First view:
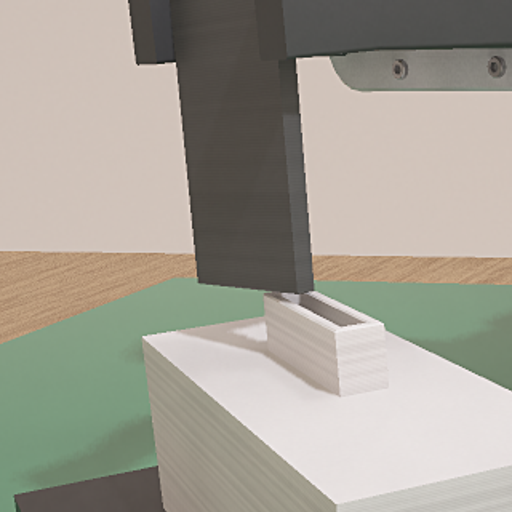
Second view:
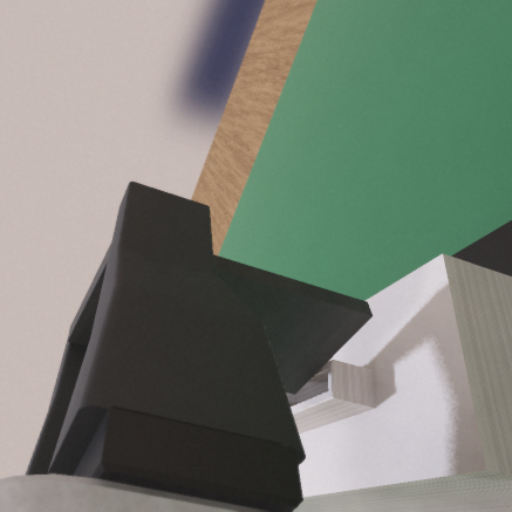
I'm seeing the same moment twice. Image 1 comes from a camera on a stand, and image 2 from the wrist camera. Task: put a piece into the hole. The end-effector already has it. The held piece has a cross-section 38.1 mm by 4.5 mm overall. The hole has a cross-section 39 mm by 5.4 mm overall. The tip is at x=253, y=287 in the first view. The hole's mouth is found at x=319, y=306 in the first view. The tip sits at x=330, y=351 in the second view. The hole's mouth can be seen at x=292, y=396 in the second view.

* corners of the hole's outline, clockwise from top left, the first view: x=276, y=292, x=299, y=289, x=367, y=322, x=341, y=326
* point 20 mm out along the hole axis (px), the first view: x=310, y=210
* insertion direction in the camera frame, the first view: [0.08, 0.96, 0.28]
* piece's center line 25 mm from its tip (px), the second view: x=250, y=329
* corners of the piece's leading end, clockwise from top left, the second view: x=368, y=302, x=373, y=316, x=295, y=394, x=293, y=380
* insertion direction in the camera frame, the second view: [0.93, 0.31, 0.22]
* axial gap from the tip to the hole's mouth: 1.2 mm
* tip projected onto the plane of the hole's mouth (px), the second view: x=333, y=352
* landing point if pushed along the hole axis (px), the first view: x=254, y=292

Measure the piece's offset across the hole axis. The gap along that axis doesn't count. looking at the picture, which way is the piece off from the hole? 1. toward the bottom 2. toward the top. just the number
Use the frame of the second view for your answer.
2

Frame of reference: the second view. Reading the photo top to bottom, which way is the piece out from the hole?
Toward the top

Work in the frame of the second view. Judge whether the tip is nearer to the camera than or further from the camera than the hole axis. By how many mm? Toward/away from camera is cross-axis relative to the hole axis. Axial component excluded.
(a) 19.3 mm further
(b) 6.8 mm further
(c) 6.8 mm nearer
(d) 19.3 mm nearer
d

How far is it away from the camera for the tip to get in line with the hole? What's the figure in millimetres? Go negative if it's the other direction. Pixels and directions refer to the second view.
19.3

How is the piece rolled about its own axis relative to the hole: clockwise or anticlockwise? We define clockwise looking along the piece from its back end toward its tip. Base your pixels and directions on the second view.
anticlockwise

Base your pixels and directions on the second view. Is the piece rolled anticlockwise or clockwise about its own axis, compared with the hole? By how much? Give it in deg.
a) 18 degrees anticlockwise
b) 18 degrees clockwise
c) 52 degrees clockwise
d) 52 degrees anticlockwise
a

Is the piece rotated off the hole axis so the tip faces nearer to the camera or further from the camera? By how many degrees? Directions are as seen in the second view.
further, 4 degrees

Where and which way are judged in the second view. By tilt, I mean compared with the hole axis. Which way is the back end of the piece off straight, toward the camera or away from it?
Toward the camera, by 4°.

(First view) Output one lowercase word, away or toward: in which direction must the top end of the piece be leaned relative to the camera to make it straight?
toward

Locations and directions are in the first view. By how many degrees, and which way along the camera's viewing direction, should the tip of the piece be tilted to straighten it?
4° away from the camera
